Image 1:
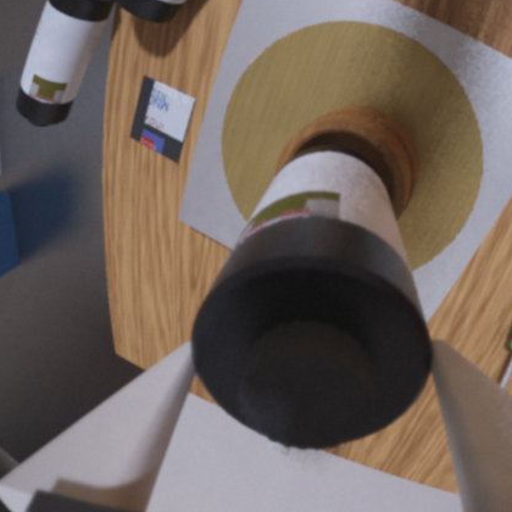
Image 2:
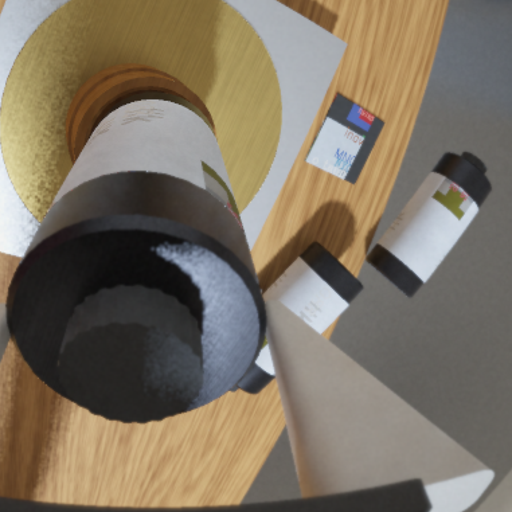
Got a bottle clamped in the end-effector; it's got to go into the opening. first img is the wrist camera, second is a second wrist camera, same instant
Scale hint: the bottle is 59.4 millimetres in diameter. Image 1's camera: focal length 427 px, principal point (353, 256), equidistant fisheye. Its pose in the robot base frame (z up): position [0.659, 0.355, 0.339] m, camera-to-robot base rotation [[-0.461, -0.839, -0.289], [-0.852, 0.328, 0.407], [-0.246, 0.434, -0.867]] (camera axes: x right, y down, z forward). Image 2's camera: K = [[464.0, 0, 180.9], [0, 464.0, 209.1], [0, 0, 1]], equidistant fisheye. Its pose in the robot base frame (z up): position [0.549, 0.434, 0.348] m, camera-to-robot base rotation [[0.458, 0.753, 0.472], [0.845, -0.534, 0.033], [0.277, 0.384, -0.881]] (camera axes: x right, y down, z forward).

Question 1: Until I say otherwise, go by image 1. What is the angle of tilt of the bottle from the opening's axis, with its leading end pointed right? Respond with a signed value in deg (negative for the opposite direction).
-15
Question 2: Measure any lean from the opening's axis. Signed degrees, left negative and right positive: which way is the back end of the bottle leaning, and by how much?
+15°
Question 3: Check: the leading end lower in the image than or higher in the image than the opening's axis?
Lower
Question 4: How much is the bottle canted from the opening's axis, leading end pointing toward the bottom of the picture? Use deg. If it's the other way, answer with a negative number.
2
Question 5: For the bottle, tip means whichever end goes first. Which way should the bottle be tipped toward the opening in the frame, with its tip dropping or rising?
rising
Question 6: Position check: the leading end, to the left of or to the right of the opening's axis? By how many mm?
Left, 0.1 mm
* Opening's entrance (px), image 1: (337, 187)
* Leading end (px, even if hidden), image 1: (328, 201)
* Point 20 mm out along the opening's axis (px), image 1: (326, 199)
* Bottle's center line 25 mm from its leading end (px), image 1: (326, 218)
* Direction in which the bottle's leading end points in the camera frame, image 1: [-0.02, -0.42, 0.91]
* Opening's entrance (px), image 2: (147, 149)
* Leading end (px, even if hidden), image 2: (154, 153)
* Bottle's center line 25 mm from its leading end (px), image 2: (152, 171)
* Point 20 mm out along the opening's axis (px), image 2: (156, 161)
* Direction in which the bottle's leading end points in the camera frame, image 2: [-0.02, -0.42, 0.91]
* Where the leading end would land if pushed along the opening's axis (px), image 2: (147, 144)
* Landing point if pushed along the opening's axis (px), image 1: (337, 192)
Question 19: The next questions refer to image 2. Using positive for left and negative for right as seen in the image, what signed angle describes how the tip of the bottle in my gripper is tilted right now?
-15°
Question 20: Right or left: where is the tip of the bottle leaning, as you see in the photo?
right
